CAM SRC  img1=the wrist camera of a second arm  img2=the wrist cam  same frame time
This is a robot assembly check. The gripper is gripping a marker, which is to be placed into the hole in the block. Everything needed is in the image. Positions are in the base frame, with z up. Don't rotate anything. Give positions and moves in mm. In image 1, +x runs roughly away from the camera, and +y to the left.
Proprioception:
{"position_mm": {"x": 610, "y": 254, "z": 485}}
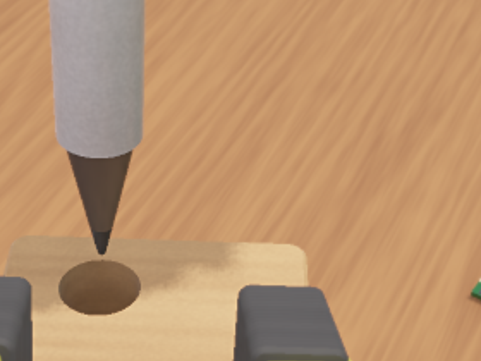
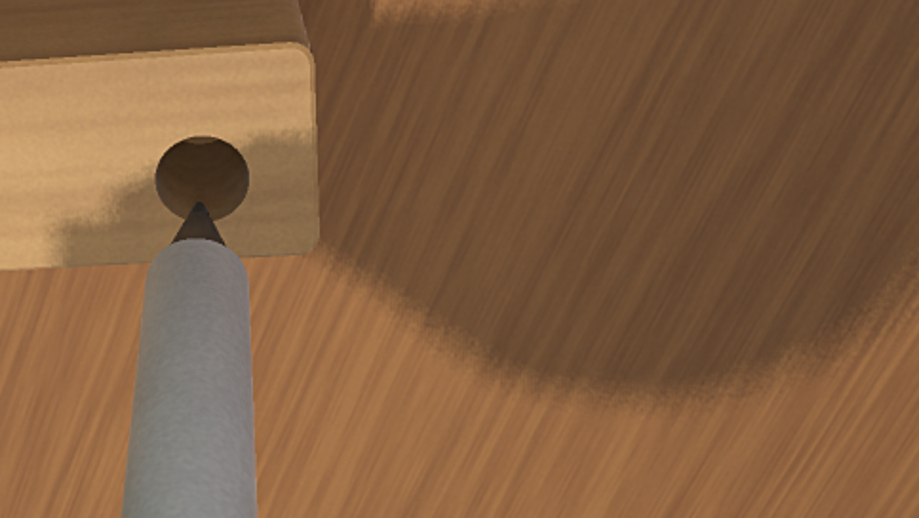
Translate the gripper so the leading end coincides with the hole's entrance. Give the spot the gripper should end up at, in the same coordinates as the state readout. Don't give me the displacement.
{"x": 609, "y": 255, "z": 478}
